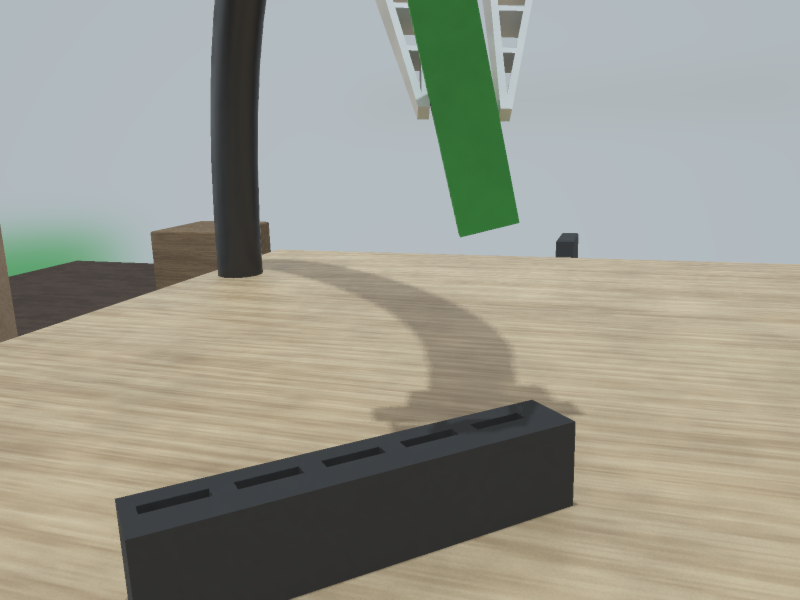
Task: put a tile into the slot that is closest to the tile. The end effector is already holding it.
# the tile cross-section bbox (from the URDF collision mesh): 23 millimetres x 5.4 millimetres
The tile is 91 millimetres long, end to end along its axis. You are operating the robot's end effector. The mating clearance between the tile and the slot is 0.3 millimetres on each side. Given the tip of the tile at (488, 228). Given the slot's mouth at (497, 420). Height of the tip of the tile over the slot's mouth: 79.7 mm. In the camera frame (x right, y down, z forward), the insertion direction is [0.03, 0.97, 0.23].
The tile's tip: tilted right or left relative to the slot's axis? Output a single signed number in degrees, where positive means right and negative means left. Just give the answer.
11
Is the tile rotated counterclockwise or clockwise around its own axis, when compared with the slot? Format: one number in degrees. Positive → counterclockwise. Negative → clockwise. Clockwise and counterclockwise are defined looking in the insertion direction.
-26
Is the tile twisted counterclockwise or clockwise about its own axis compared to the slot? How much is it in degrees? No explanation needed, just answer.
Clockwise, 26°
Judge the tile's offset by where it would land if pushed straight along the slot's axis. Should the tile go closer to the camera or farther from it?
Farther
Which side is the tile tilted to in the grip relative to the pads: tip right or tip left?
Right
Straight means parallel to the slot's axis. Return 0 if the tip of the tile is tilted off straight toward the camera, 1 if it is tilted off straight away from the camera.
1
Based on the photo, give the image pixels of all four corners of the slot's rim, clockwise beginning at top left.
(469, 424), (516, 412), (525, 417), (477, 429)
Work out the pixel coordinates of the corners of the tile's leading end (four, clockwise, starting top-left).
(458, 234), (516, 220), (519, 223), (460, 237)
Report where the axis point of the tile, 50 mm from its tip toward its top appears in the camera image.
(461, 96)
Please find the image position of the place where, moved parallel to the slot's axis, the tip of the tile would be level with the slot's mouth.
(488, 423)
